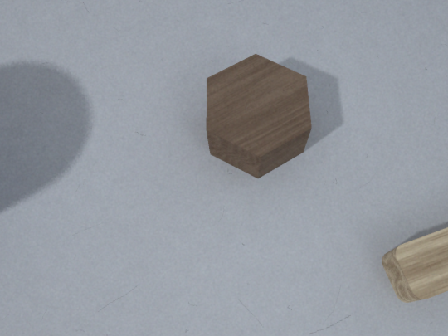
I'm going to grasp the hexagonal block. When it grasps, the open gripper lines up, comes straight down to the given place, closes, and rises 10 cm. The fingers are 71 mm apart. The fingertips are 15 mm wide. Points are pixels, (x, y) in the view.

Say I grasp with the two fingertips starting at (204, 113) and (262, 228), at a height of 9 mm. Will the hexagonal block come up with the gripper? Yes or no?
No
